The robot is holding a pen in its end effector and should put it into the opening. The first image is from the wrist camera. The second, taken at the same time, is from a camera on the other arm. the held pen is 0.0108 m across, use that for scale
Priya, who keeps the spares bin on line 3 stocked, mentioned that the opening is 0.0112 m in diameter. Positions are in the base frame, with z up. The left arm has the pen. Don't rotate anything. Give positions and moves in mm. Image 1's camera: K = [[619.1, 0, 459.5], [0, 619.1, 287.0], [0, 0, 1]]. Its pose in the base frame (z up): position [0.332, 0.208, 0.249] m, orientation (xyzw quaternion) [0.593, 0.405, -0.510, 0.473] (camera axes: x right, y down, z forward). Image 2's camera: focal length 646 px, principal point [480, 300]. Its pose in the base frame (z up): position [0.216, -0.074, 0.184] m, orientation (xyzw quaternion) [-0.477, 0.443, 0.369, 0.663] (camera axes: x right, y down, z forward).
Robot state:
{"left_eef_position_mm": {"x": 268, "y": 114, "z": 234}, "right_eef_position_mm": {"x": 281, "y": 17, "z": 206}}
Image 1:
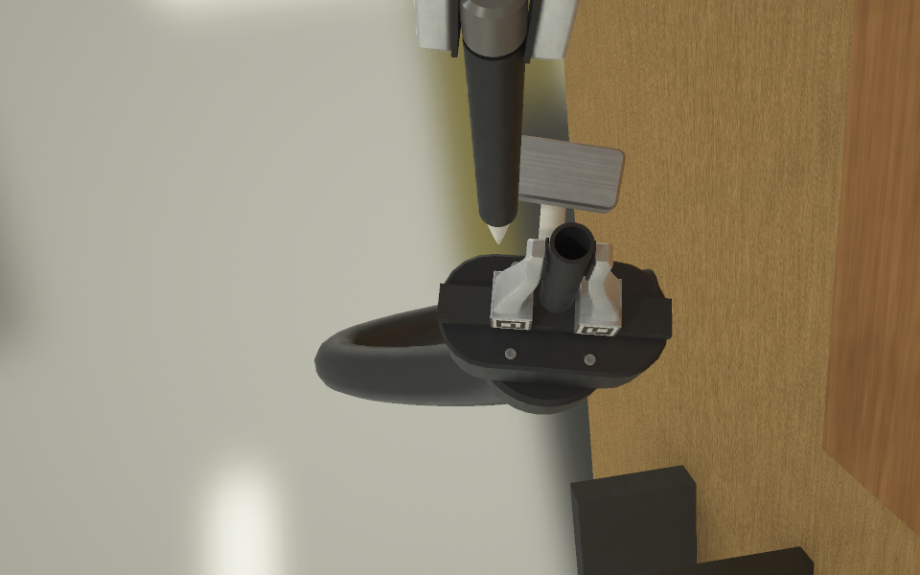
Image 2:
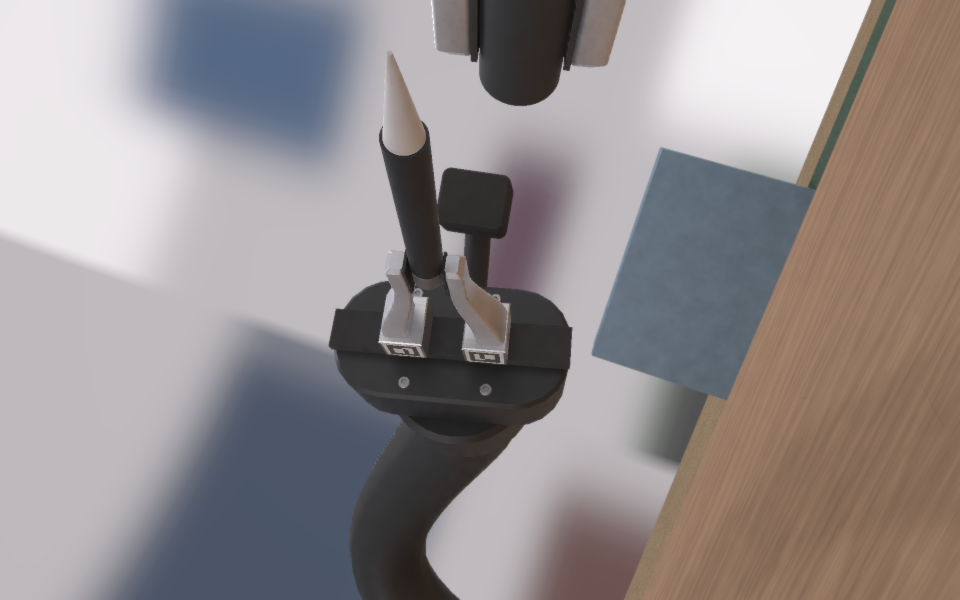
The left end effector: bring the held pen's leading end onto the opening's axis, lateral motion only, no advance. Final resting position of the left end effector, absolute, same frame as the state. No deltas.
{"x": 272, "y": 116, "z": 211}
